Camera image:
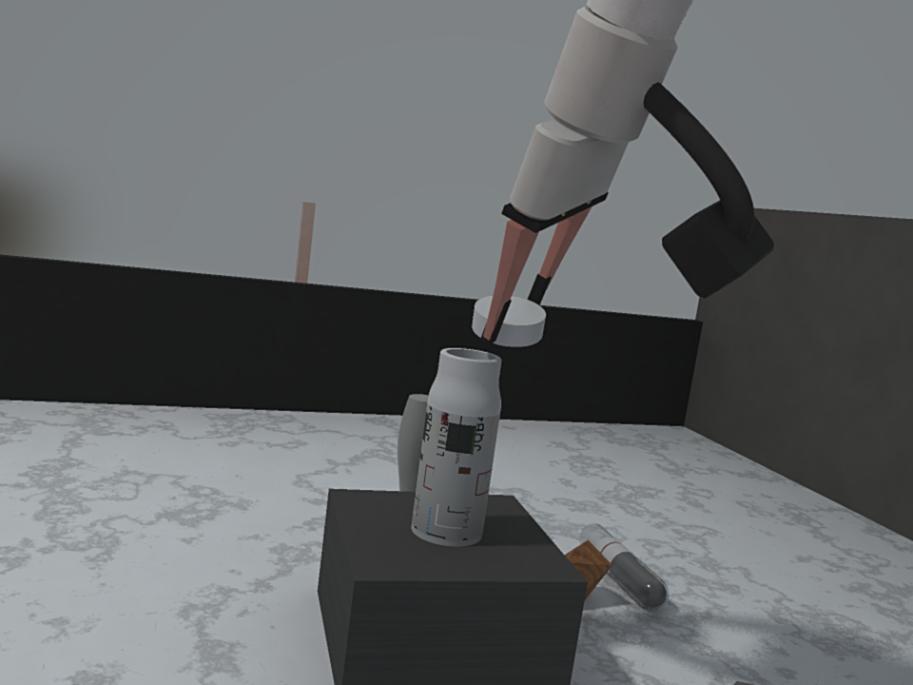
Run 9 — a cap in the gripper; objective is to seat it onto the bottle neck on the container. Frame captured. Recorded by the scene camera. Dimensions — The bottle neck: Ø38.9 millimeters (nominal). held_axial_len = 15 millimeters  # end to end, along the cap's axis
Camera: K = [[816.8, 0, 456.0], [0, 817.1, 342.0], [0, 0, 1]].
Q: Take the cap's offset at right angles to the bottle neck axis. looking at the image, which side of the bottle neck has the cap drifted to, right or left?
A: right
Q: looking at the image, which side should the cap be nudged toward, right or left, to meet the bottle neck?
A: left
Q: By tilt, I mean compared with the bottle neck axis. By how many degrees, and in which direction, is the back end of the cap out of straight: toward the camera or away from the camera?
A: 17°, toward the camera
